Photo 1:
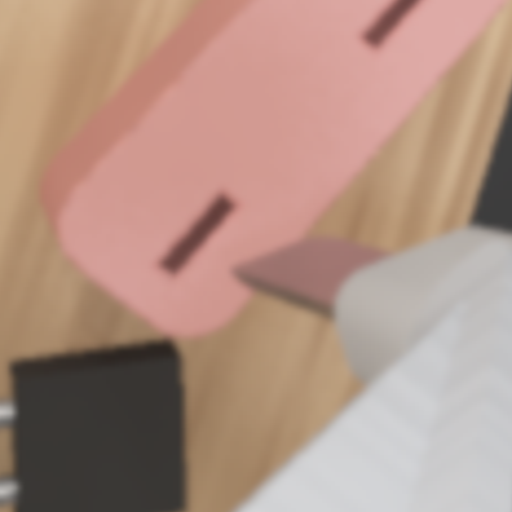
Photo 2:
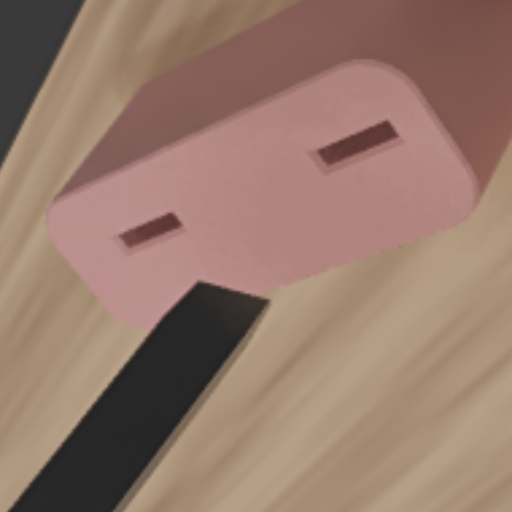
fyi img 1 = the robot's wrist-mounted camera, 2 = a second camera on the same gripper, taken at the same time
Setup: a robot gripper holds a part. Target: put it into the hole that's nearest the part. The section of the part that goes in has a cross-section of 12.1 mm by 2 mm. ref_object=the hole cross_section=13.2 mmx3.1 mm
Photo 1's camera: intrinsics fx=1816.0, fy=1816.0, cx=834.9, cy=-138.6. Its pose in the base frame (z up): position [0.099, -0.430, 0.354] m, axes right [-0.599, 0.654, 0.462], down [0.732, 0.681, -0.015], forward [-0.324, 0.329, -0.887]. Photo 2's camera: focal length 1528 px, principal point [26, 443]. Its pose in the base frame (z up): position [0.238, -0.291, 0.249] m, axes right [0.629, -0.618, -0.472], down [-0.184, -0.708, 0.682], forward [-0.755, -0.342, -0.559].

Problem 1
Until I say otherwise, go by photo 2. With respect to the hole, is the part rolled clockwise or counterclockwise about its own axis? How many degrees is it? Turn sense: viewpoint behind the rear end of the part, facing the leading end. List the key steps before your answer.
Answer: Across its leading end, its midline runs from [198, 282] to [270, 302]
Matched to the hole, that would run from [206, 299] to [262, 284]
So it's rolled about 32° clockwise
=> clockwise, 32°
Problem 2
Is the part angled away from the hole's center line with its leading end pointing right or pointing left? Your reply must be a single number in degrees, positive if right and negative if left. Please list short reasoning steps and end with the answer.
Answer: Leading end at [234, 292]
30 mm back along its center line: [116, 445]
If it were straight, that would be at [138, 444]
The difference has a component of 18.5 px left
At about 8.06 px/mm, that's 18.5 / 8.06 = 2.3 mm
Its rear end leans asin(2.3 / 30) = 4° that way, so its leading end points right
=> 4
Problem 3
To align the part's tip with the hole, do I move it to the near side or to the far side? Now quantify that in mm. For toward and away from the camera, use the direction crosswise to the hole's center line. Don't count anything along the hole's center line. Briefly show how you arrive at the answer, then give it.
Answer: Photo 2: leading end at [234, 292], hole at [354, 147]
Photo 1: leading end at [271, 255], hole at [199, 236]
Let g be the gap along the axis, d the offset away from photo 2's camera, and s the offset to the right in photo 2
s ≈ -3.5 mm
In photo 2 it looks 24.2 mm out along the axis: 0.65 g + 0.76 d + 0.01 s = 24.2
In photo 1 it looks 8.0 mm out along the axis: 0.23 g - 0.6 d - 0.77 s = 8.0
Solving: g = 32.9 mm, d = 3.8 mm
=> near side, 3.8 mm
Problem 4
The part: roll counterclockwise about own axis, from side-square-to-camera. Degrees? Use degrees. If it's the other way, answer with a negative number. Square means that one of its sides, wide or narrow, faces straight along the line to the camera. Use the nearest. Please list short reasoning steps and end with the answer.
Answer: Across its leading end, its midline runs from [198, 282] to [270, 302]
Square to the camera, that would run from [201, 267] to [267, 317]
So it's rolled about 33° counterclockwise
=> 33
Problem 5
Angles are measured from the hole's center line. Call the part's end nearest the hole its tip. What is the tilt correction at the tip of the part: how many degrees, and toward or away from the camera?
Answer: 5° away from the camera
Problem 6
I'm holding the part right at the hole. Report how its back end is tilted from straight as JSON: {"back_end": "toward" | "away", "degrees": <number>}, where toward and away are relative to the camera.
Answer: {"back_end": "away", "degrees": 5}
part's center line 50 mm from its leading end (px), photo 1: [401, 297]
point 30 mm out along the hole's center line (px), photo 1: [233, 274]
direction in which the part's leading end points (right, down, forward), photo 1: [-0.54, 0.09, 0.83]
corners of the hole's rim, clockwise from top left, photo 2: [313, 153], [385, 123], [397, 140], [325, 169]
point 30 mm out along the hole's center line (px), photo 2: [275, 275]
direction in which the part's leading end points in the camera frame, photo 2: [0.56, -0.68, 0.47]
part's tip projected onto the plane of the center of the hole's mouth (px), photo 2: [323, 151]
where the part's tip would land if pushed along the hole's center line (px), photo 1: [229, 215]
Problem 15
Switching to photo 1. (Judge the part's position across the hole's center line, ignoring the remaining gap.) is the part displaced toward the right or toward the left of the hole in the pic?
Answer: toward the right
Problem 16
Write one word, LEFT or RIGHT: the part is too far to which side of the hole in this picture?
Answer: RIGHT
